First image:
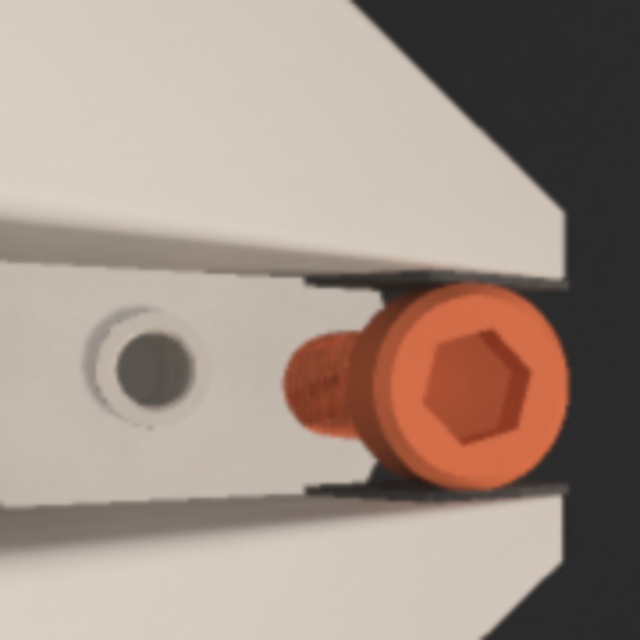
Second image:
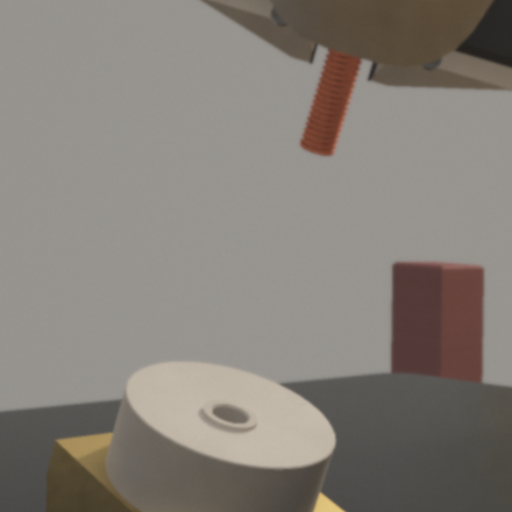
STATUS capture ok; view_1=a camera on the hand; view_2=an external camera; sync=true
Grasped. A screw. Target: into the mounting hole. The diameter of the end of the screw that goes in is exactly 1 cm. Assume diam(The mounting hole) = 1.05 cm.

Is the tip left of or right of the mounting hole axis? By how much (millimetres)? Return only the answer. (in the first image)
Left, 0.6 mm
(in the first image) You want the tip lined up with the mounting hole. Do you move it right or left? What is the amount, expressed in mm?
Right, 0.6 mm
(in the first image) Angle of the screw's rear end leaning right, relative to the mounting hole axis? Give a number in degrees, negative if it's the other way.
-2
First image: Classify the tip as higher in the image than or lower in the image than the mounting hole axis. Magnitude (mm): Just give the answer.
Lower, 1.9 mm
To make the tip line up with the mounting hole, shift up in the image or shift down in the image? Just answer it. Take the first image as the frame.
Up
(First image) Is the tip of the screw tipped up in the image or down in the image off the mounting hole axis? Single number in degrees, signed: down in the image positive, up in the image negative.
0
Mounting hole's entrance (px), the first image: (154, 369)
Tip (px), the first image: (331, 384)
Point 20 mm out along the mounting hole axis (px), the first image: (187, 368)
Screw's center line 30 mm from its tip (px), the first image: (438, 386)
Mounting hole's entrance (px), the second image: (230, 413)
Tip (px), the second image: (316, 149)
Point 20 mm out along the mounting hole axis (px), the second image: (249, 350)
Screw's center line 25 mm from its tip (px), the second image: (343, 62)
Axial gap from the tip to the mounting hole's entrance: 81.5 mm
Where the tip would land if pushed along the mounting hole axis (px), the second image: (236, 416)
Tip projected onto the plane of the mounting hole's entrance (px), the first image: (150, 383)
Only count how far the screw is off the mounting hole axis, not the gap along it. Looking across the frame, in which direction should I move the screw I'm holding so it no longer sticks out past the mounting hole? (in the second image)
To the left.
